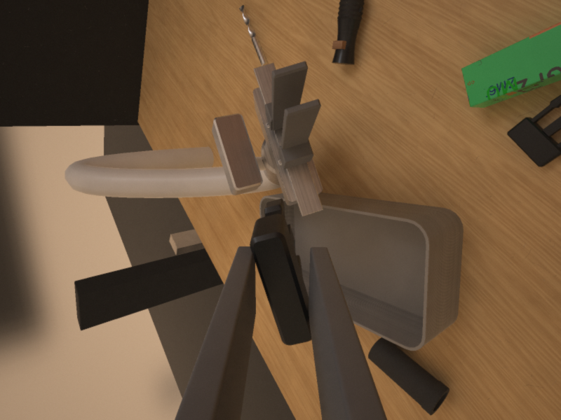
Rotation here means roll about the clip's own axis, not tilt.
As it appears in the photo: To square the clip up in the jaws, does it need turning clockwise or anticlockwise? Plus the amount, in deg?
clockwise, 16.2 deg
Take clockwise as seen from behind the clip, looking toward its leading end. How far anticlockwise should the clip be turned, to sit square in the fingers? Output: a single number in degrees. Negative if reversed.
-16.2
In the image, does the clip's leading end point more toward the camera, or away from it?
away
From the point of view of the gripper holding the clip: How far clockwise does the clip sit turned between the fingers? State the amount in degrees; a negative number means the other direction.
-16.2
